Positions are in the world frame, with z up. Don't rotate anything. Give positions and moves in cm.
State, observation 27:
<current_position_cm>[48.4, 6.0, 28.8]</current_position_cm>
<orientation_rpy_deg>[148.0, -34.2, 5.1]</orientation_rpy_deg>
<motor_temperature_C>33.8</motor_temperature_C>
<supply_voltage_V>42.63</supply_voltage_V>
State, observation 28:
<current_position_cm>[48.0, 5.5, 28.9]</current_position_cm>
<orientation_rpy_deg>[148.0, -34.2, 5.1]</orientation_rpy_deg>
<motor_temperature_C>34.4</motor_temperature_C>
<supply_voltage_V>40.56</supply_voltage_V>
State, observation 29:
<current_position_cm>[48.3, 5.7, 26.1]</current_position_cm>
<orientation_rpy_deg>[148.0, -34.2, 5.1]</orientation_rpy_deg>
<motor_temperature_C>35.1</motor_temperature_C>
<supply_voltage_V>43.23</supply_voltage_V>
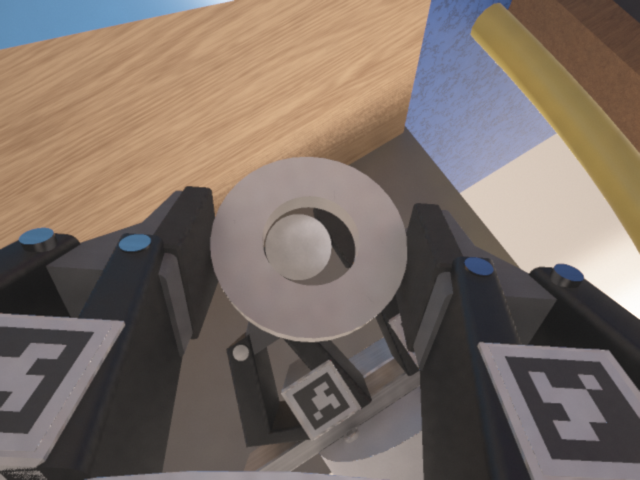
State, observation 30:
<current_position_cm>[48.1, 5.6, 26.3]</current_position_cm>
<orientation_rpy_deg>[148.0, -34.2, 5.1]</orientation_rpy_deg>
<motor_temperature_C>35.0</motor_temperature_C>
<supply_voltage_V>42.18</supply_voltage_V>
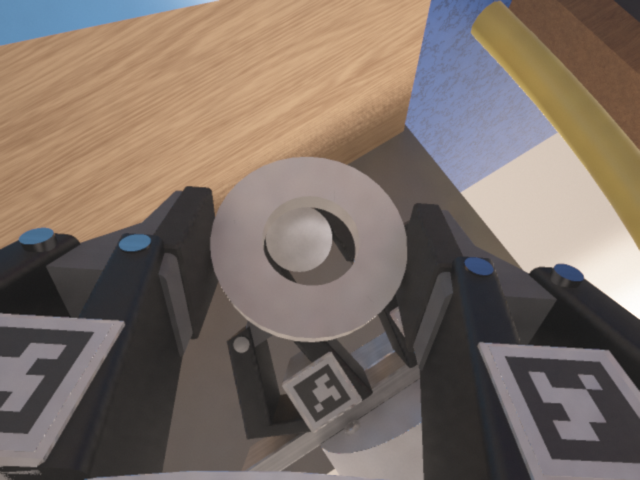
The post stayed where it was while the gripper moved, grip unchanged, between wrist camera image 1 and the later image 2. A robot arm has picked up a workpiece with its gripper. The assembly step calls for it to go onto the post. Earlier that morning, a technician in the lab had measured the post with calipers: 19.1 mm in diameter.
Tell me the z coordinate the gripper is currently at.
26.3 cm
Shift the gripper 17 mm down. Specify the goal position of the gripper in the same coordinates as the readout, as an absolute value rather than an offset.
[48.1, 5.6, 24.6]
